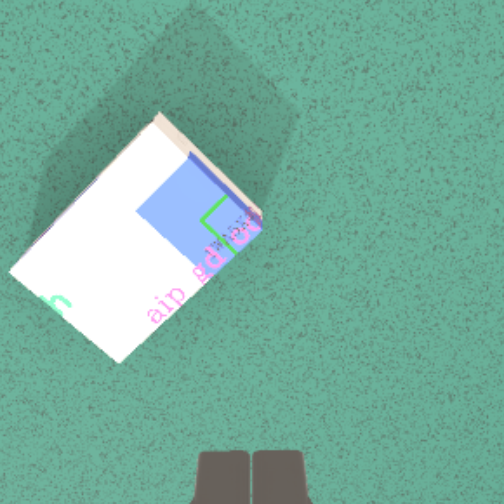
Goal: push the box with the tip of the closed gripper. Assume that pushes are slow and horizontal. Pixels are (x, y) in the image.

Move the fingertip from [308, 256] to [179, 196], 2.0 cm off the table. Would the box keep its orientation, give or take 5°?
No.
